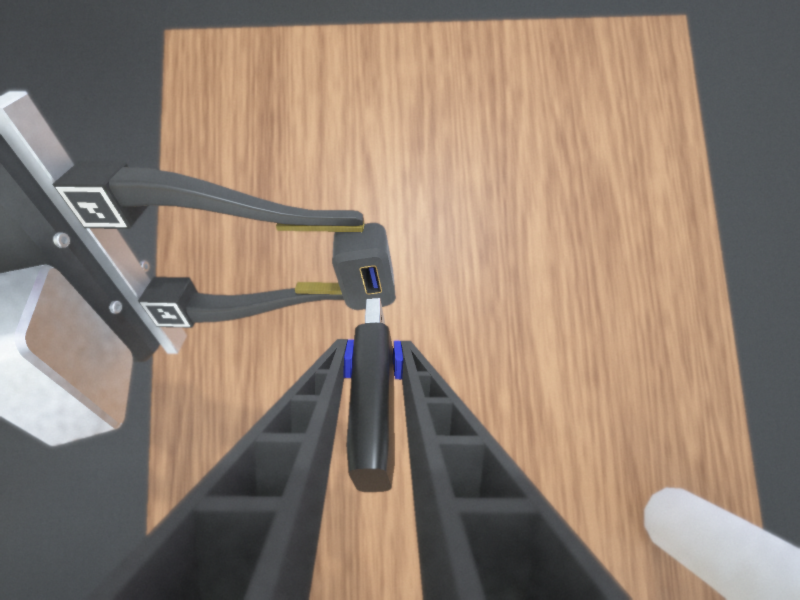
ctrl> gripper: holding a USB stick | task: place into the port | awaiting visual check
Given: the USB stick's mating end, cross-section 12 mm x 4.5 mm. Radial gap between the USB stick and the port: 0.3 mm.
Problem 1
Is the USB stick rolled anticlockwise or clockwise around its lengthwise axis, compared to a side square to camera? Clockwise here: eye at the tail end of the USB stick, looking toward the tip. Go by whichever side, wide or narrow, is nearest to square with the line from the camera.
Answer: Anticlockwise
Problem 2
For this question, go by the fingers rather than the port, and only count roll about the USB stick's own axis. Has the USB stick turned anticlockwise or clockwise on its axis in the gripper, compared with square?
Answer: Anticlockwise
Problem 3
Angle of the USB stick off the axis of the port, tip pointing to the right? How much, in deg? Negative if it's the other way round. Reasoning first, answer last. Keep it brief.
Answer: Tip at (375, 310)
50 mm back along its center line: (371, 469)
If it were straight, that would be at (382, 468)
The difference has a component of 11.6 px to the left
At about 4.23 px/mm, that's 11.6 / 4.23 = 2.7 mm
Its tail end leans asin(2.7 / 50) = 3° that way, so its tip points to the right
Final answer: 3
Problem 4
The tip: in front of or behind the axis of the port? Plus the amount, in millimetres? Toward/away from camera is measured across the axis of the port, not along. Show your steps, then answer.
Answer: Tip at (375, 310), port at (371, 280)
Gap along the axis ≈ 13.2 mm
Pushed straight in, it lands at (374, 282)
Its miss has a component of 1.8 px away from the viewer
Scale that way ≈ 2.08 px/mm
Offset = 1.8 / 2.08 = 0.9 mm
Final answer: 0.9 mm behind
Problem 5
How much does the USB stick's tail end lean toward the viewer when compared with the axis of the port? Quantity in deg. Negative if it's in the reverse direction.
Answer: 0
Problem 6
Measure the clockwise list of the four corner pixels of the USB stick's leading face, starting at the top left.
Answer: (365, 298), (380, 297), (385, 321), (371, 323)
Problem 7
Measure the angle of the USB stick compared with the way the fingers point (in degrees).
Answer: 33
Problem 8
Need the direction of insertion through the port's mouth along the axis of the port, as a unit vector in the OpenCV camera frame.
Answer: [-0.07, -0.72, 0.69]
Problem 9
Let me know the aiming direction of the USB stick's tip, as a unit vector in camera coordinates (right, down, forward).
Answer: [-0.01, -0.72, 0.69]
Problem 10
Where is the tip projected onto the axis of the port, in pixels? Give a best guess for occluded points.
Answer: (372, 309)
